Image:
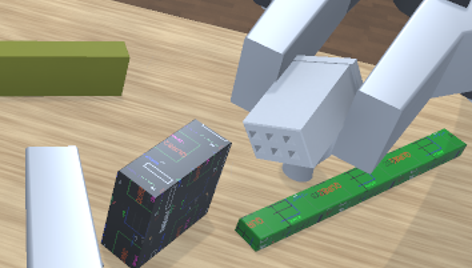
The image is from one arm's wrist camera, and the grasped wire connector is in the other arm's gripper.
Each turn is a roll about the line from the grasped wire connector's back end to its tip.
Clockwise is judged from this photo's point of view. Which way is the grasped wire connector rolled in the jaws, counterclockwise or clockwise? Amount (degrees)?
counterclockwise, 28°
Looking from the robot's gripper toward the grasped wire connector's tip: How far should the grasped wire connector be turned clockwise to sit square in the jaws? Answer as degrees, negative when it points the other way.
-28
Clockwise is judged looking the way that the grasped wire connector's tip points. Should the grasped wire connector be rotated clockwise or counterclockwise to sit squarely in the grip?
counterclockwise
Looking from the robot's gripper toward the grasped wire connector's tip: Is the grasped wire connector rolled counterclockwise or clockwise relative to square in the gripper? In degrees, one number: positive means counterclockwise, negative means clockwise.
-28
